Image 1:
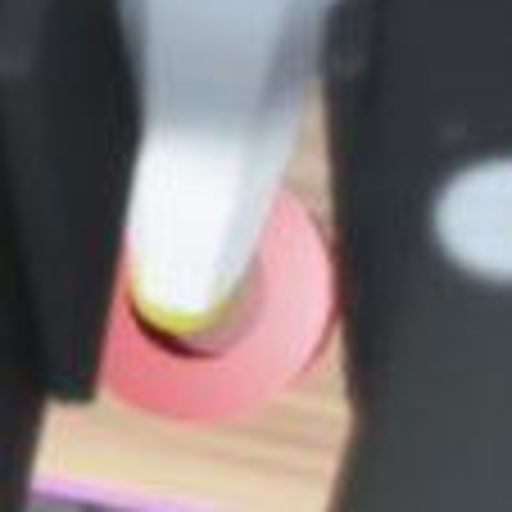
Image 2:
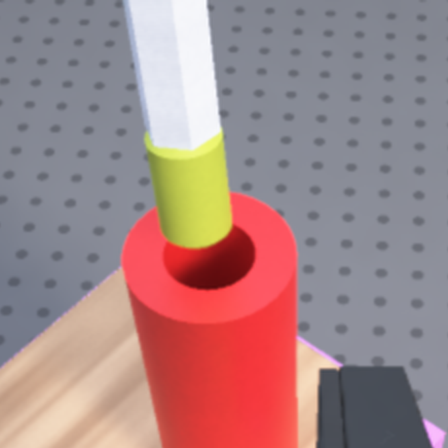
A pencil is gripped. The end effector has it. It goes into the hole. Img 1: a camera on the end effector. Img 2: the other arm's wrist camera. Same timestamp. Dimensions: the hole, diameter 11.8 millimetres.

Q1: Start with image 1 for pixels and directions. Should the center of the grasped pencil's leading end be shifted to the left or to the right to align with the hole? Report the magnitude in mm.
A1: Right, 0.8 mm
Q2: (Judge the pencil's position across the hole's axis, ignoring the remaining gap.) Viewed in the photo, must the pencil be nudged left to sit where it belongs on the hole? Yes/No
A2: No
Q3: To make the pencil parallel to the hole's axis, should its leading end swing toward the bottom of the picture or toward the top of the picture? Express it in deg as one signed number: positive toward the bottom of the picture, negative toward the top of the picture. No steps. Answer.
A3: -5.4
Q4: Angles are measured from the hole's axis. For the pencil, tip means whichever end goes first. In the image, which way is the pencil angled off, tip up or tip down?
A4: Tip down
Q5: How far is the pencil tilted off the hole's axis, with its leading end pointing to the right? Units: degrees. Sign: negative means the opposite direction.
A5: -6.0
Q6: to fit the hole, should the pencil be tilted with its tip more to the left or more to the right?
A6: right
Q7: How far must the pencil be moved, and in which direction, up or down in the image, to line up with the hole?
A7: 0.9 mm down
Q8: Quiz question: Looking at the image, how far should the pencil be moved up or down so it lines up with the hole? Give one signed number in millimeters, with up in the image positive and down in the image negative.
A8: -0.9 mm
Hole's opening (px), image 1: (197, 289)
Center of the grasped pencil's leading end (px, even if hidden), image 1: (183, 277)
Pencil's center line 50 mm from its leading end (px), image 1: (197, 189)
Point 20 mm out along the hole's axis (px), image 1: (174, 287)
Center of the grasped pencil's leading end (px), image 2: (197, 230)
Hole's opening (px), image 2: (209, 254)
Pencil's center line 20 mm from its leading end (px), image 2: (175, 81)
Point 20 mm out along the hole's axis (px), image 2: (195, 129)
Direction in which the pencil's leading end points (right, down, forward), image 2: [0.04, 0.62, 0.78]
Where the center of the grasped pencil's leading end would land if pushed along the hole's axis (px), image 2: (200, 255)
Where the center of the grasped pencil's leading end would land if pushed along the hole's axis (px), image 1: (188, 278)
